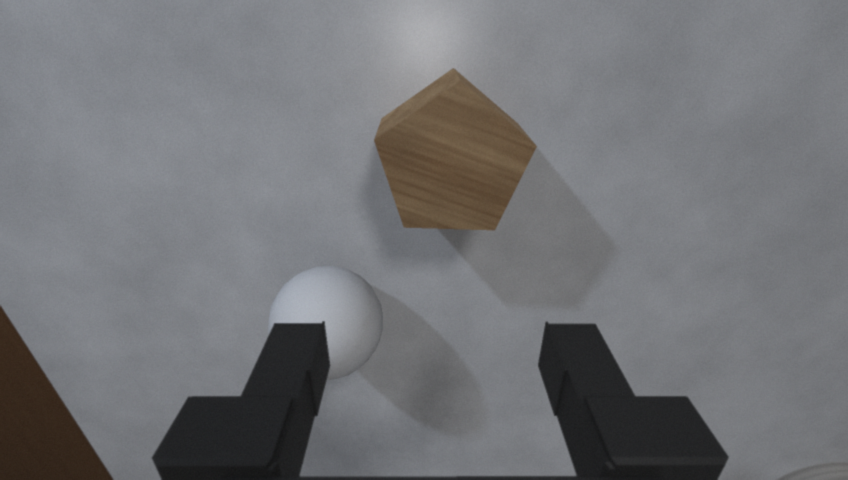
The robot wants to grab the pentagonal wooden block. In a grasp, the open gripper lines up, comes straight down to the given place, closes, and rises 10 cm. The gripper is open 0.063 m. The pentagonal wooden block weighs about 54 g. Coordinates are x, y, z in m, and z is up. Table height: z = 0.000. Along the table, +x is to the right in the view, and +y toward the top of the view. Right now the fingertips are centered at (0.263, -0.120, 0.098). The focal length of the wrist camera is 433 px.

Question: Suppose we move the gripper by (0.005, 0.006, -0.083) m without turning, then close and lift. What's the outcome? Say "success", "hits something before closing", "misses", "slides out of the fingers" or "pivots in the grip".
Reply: success

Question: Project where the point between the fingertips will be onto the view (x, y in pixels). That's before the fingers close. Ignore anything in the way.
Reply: (440, 209)

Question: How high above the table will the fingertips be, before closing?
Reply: 0.016 m

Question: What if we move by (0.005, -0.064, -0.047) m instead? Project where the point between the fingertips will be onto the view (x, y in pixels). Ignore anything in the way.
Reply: (441, 381)

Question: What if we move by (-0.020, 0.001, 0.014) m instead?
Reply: (359, 379)
